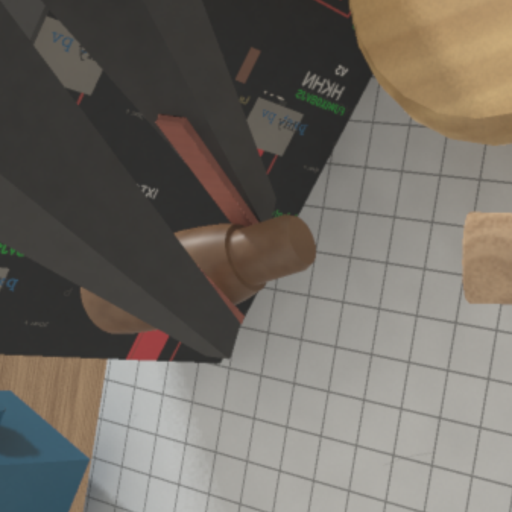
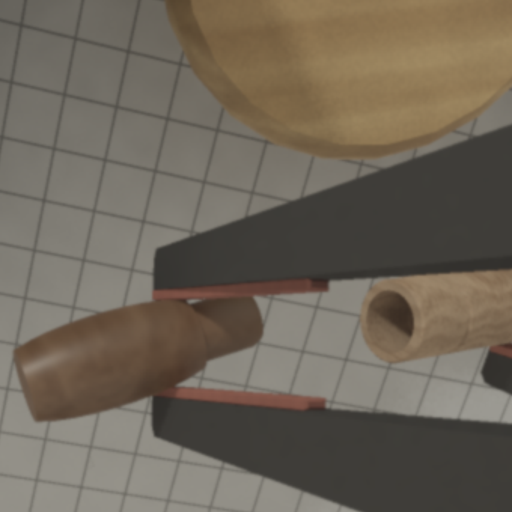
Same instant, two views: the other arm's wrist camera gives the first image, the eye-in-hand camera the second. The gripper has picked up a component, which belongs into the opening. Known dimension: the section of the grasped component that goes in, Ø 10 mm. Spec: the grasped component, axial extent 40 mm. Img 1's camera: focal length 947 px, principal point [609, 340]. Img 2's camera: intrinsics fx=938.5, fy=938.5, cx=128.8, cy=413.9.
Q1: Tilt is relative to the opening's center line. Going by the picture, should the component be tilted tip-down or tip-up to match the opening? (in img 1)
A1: tip-down
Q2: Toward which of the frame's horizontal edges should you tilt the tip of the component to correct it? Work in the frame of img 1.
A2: Toward the bottom edge
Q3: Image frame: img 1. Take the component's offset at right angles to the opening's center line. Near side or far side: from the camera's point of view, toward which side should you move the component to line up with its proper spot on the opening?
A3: Near side
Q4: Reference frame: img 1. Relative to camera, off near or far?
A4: Far
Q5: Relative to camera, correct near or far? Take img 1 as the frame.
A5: Near
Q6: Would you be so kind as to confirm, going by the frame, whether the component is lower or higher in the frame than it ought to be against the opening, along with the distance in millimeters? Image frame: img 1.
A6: Higher, 2.3 mm
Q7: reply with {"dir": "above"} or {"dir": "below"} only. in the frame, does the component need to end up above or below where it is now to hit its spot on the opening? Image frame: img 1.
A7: {"dir": "below"}
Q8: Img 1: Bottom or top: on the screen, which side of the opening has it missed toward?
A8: top
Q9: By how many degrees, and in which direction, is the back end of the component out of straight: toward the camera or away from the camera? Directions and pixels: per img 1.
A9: 12°, away from the camera
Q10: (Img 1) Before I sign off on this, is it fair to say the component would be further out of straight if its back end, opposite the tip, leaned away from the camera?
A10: Yes
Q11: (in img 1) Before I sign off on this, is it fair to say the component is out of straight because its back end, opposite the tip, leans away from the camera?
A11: Yes
